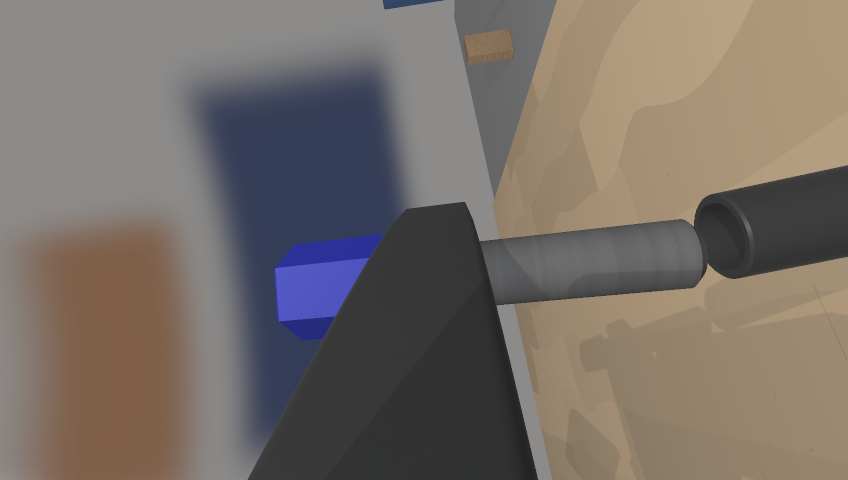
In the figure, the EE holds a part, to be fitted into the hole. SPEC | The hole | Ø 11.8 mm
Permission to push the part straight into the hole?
Not yet. Swing the part's tail end 6.2 deg down in the image and 3.4 deg towards the camera, pivoting on its tip. Move the part 1.7 mm up in the image and 1.9 mm away from the camera. Then push it straight in.
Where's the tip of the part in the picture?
(693, 252)
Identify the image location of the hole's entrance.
(719, 236)
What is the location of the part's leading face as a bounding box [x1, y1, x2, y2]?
[680, 226, 707, 278]
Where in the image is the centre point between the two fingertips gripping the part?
(444, 249)
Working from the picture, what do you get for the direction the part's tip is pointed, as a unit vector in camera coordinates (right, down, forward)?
[0.98, -0.11, -0.15]
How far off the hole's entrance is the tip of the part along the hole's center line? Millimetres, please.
5.7 mm
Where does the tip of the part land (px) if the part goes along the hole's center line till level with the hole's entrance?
(729, 245)
